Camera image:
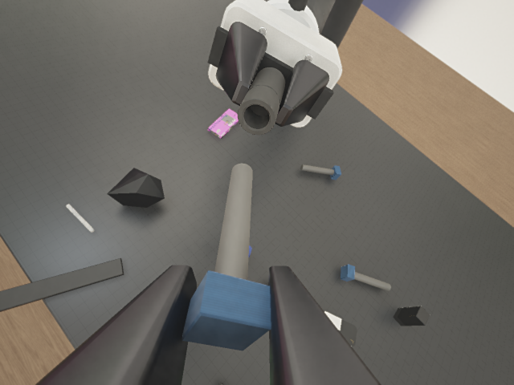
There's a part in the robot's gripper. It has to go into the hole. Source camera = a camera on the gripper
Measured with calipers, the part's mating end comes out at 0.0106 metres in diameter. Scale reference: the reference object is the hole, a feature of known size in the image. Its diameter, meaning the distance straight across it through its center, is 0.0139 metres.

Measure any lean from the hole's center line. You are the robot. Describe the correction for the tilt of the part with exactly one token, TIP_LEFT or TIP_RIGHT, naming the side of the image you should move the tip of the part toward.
TIP_RIGHT

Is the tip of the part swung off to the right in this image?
No.

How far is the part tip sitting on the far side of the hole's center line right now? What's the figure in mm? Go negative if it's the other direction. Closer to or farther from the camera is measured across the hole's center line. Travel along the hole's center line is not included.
+16.4

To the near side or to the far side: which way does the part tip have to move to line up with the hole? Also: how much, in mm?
Near side, 16.4 mm

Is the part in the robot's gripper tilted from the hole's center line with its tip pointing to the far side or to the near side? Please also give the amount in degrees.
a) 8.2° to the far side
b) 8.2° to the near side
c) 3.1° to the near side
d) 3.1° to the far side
a

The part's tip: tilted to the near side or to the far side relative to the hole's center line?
Far side
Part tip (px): (242, 172)
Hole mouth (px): (256, 118)
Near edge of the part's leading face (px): (245, 163)
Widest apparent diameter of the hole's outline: 26 px
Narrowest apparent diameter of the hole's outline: 23 px
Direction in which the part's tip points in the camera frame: [0.01, -0.64, 0.77]
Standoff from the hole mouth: 25.7 mm
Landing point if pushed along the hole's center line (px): (252, 144)
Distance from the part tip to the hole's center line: 16.7 mm
